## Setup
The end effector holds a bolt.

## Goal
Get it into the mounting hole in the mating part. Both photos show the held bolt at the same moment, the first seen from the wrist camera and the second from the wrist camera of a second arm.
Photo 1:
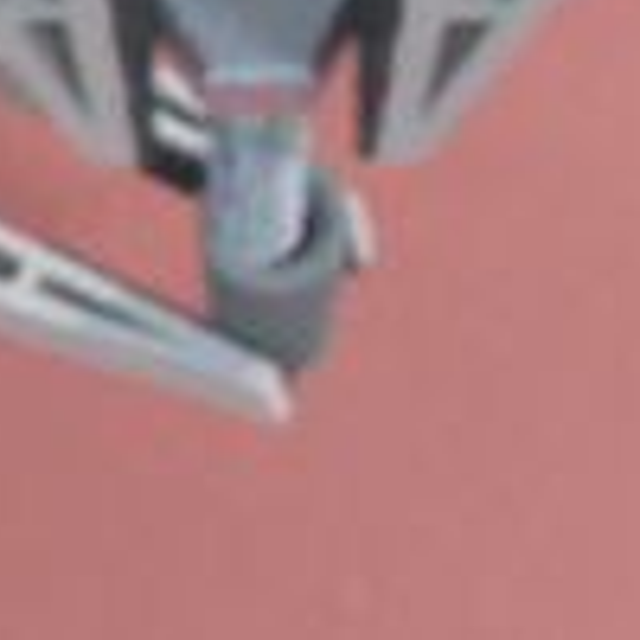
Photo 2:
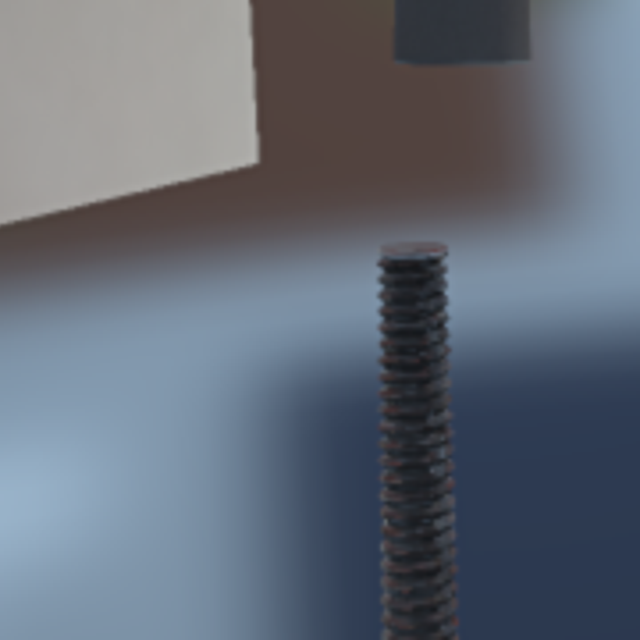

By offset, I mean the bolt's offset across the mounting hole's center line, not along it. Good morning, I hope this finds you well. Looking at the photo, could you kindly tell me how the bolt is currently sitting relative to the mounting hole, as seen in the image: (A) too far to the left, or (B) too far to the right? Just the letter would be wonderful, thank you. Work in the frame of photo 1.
A
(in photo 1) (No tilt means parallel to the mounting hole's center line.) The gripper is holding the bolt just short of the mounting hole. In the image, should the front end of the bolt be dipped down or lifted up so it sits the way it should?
up
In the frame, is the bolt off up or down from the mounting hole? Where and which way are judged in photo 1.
down
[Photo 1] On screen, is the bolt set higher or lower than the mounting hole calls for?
lower
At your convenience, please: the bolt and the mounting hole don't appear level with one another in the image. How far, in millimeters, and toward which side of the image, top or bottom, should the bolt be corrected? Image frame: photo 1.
Toward the top, 5 mm
